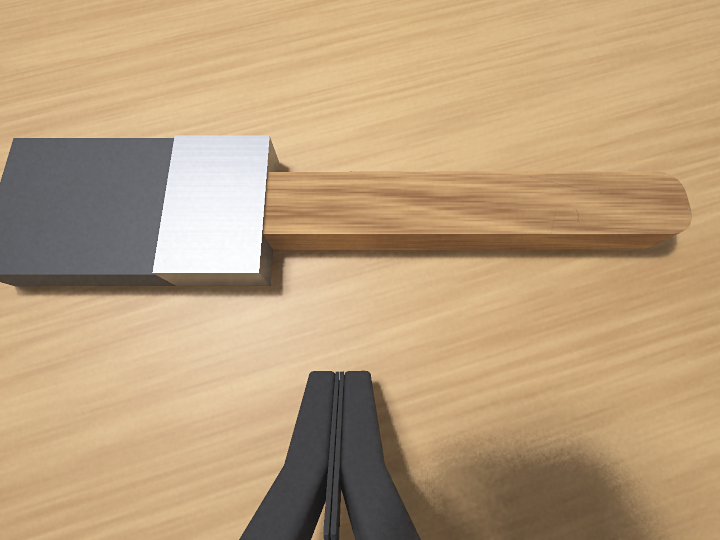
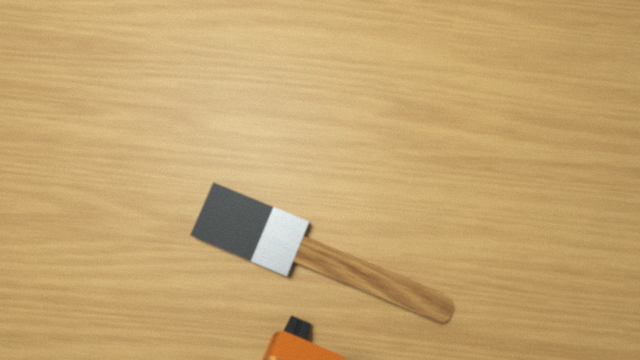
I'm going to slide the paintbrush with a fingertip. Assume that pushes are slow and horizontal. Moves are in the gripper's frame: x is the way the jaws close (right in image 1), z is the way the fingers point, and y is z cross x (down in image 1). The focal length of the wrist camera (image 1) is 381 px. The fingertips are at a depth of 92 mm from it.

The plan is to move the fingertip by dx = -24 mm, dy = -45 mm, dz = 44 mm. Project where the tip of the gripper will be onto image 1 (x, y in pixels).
(261, 159)

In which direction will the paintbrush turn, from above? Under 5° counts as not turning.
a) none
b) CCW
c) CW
a

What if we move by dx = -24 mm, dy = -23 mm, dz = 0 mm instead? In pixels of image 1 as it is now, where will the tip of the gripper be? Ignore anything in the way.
(227, 308)

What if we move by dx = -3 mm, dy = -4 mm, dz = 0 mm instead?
(329, 374)

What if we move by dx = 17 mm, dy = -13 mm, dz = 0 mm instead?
(414, 342)

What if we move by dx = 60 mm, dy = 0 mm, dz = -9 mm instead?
(607, 416)
